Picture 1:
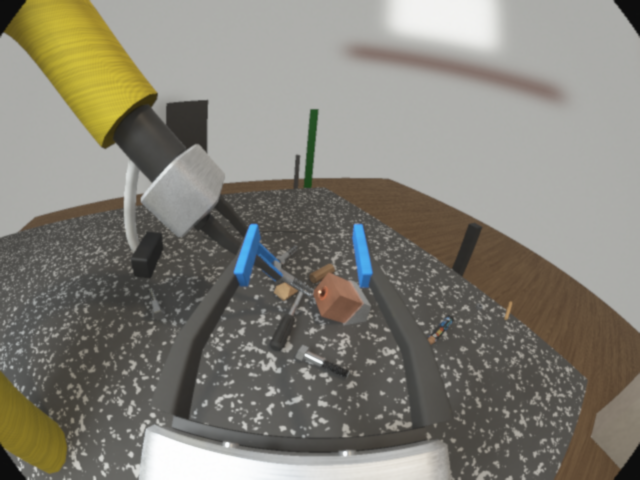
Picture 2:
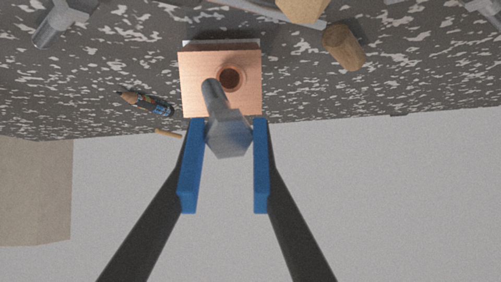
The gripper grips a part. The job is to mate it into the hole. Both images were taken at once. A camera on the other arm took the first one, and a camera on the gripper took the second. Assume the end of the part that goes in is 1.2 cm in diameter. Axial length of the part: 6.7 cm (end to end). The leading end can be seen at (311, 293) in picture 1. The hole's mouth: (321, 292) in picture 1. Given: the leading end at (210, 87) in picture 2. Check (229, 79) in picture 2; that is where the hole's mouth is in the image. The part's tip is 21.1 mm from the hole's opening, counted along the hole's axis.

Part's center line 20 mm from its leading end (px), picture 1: (299, 285)
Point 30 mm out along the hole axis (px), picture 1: (304, 286)
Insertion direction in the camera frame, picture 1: [0.78, 0.42, 0.47]
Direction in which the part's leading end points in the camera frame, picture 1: [0.75, 0.56, 0.35]
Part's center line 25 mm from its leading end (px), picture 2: (216, 102)
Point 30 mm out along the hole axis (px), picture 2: (229, 90)
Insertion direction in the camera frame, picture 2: [-0.05, -0.37, 0.93]
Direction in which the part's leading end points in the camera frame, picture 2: [-0.22, -0.45, 0.87]
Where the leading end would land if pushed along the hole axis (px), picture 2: (212, 79)
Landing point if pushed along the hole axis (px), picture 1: (323, 297)

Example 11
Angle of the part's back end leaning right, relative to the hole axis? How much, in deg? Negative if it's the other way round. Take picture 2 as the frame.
10

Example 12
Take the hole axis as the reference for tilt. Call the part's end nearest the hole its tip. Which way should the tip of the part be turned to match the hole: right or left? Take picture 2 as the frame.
Right

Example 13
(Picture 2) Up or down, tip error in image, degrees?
Up 5°

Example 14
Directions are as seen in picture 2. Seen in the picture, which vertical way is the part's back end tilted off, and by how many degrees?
Down, 5°

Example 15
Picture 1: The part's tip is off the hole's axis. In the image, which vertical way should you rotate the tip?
Up
